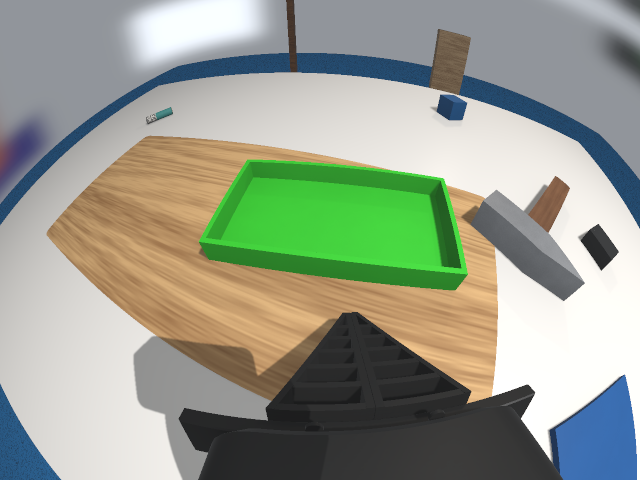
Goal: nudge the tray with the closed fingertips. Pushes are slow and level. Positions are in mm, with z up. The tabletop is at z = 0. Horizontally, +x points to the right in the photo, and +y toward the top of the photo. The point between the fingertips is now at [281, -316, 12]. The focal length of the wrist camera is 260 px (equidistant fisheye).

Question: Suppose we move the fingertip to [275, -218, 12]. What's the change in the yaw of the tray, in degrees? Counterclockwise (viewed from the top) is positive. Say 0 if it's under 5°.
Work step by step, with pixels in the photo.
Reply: The push goes from [349, 324] to [333, 199].
In the photo, it goes mostly up.
The center of mass is at [337, 217]. Projected to the push's height, it's at [337, 211].
The push's line passes through the center of mass.
Pushing up, through the center of mass, slides it with almost no turn.
Answer: 0
